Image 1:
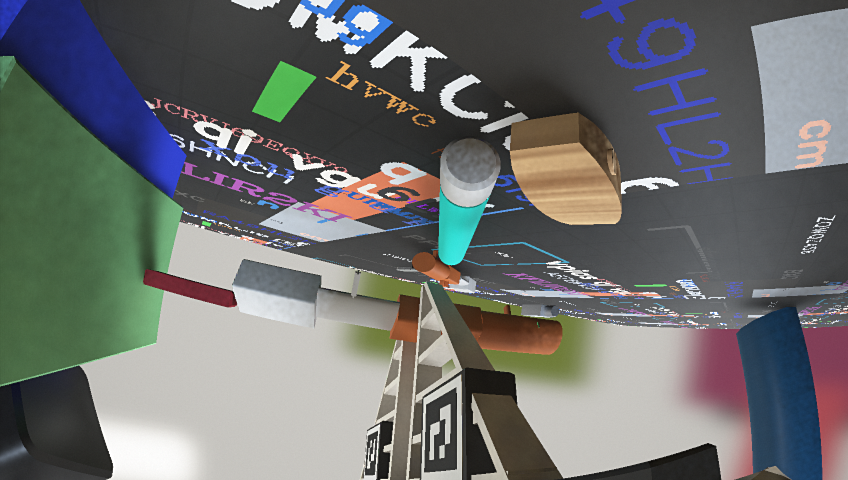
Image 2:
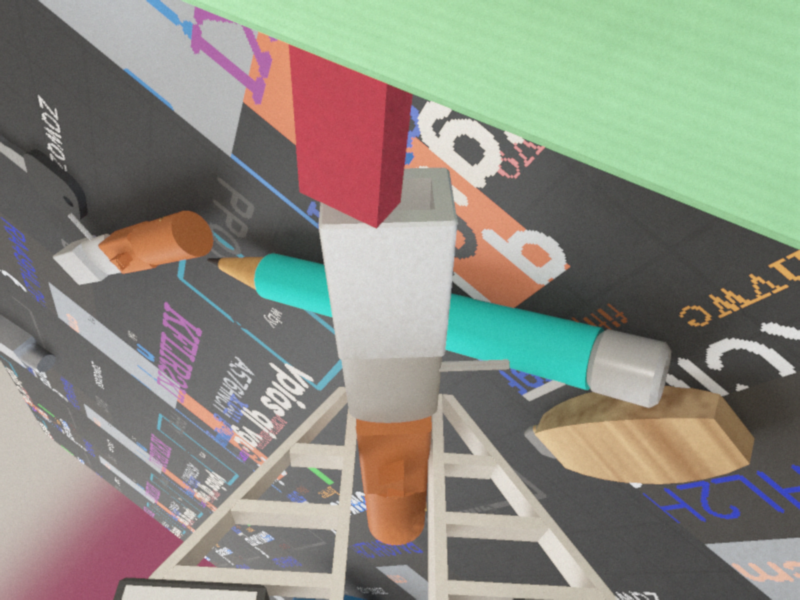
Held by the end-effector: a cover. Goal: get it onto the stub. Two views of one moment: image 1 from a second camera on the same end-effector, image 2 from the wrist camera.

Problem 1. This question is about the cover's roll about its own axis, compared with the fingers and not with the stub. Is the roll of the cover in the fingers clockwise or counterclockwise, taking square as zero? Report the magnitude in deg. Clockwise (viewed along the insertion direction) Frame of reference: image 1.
Clockwise, 4 degrees
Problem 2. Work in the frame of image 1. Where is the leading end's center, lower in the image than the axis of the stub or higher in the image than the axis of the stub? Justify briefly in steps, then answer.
Leading end at (240, 285), stub at (235, 300)
Gap along the axis ≈ 1.0 mm
Pushed straight on, it lands at (236, 285)
Its miss has a component of 15.0 px toward the top of the picture
Scale that way ≈ 4.01 px/mm
Offset = 15.0 / 4.01 = 3.7 mm
=> Higher
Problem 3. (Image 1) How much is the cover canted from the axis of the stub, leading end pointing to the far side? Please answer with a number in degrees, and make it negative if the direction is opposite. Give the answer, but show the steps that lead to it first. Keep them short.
If it were straight, the cover would be seen about 78° from end-on
It's seen about 72° from end-on
Its rear end leans 78 - 72 = 6° to the near side, so its leading end points to the far side
=> 6
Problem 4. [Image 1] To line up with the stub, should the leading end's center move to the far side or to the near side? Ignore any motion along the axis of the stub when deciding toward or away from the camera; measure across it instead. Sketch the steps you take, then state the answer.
Image 1: leading end at (240, 285), stub at (235, 300)
Image 2: leading end at (387, 194), stub at (350, 202)
Let g be the gap along the axis, d the offset away from image 1's camera, and s the offset downward in image 1
s ≈ -3.7 mm
In image 1 it looks 0.6 mm out along the axis: 0.98 g + 0.21 d = 0.6
In image 2 it looks 3.3 mm across the axis (right is positive): -0.86 d - 0.51 s = 3.3
Solving: g = 1.0 mm, d = -1.6 mm
=> Far side
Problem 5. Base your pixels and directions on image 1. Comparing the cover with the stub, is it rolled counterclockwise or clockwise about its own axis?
Clockwise
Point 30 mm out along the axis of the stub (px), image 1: (350, 324)
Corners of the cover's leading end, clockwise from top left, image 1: (242, 257), (248, 286), (239, 312), (231, 285)
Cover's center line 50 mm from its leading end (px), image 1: (437, 323)
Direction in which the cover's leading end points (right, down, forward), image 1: [-0.97, -0.19, -0.17]
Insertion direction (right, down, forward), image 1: [-0.94, -0.21, -0.27]
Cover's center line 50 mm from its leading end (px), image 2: (394, 445)
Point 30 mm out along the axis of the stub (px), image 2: (347, 377)
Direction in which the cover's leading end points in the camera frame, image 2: [-0.01, -0.65, -0.76]
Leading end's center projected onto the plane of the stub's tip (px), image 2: (388, 185)
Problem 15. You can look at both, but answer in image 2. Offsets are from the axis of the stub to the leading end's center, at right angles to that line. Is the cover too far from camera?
Yes
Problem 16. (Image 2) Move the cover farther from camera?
No
